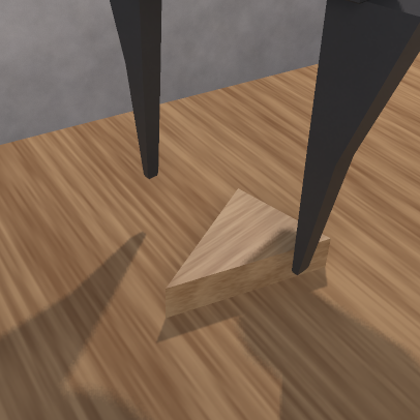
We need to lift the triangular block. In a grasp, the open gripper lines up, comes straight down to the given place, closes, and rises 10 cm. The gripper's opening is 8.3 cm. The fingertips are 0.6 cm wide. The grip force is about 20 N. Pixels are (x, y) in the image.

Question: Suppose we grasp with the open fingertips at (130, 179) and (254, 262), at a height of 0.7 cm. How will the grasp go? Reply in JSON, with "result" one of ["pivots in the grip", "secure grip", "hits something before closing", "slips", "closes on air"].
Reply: {"result": "hits something before closing"}
